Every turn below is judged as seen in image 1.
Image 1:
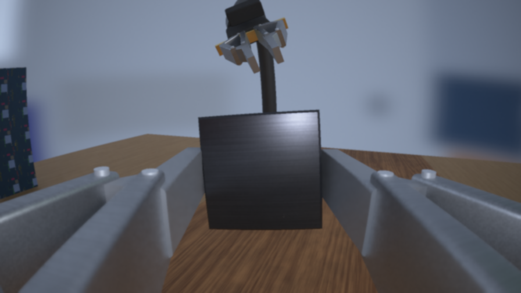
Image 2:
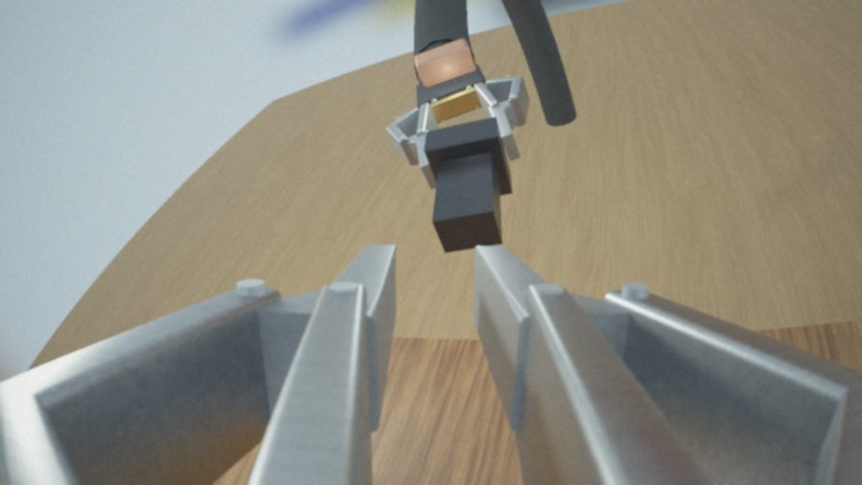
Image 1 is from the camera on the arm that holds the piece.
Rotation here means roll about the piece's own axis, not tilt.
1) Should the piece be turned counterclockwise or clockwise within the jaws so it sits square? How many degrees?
Clockwise, 4°
